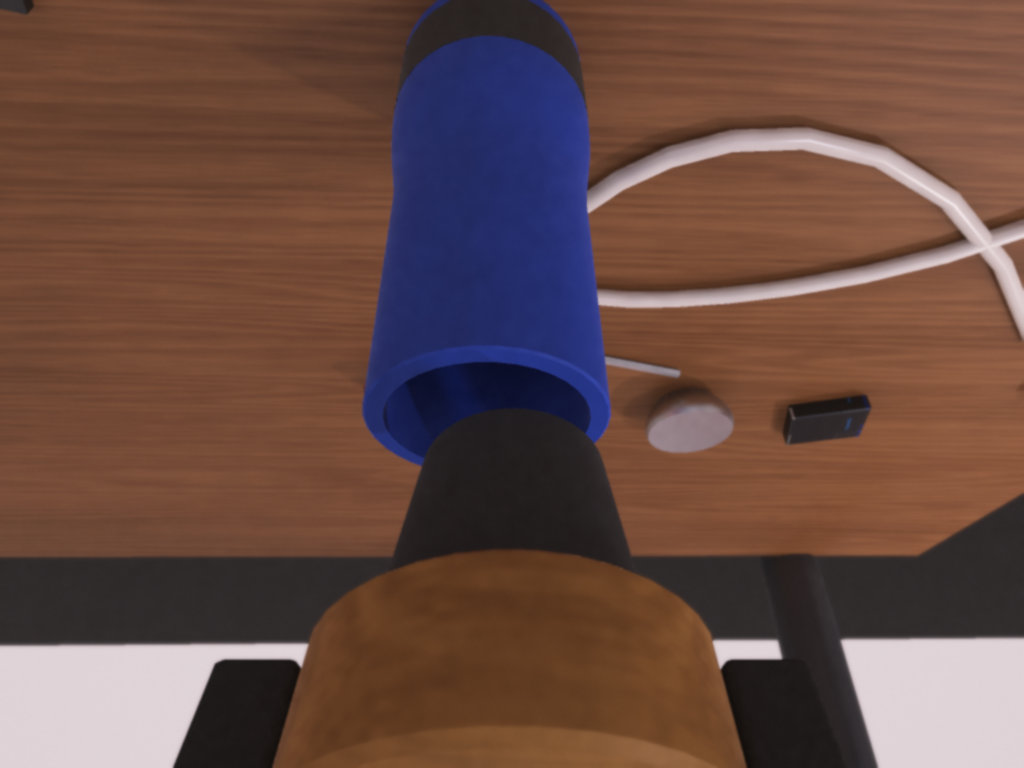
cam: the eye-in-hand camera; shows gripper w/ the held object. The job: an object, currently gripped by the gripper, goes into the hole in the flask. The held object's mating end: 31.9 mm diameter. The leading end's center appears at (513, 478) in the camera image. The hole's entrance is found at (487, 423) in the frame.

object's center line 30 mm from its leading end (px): (511, 672)
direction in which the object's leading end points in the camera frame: [0.00, -0.61, 0.80]
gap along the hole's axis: 9.3 mm
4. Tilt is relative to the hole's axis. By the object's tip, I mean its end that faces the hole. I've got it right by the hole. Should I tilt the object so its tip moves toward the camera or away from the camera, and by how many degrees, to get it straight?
Tip toward the camera, 19°
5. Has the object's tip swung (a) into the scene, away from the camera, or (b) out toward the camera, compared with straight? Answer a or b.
a
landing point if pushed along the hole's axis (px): (512, 425)
